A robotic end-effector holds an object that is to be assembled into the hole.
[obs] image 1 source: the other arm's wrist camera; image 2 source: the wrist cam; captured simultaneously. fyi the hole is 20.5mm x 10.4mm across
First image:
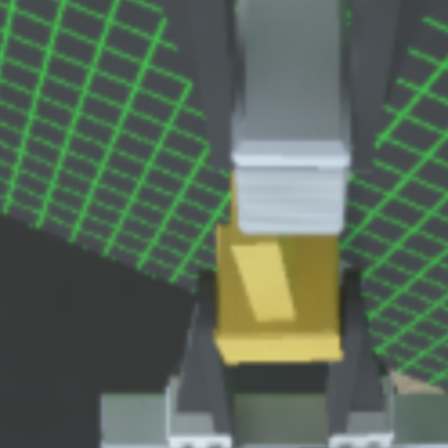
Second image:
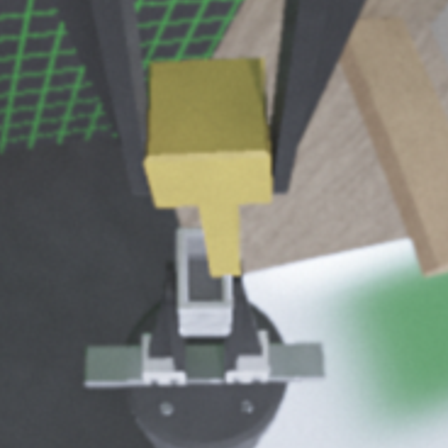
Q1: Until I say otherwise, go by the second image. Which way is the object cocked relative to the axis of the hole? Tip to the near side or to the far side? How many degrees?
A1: near side, 3 deg

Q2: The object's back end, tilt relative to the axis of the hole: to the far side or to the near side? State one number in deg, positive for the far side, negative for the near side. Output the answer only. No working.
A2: 3

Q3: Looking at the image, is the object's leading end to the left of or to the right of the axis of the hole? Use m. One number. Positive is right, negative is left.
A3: 0.006

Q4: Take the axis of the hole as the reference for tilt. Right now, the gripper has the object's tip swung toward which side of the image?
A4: Right
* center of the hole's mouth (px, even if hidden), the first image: (291, 157)
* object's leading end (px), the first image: (254, 194)
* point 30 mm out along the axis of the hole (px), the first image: (290, 230)
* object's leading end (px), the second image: (225, 245)
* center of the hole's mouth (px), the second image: (204, 267)
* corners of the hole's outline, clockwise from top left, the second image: (185, 235), (220, 235), (222, 300), (186, 301)
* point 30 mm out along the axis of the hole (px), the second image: (203, 227)
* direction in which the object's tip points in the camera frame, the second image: [0.11, 0.47, 0.88]
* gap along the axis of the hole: 0.016 m
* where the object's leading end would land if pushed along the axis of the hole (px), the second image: (224, 265)
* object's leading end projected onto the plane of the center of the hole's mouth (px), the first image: (252, 154)
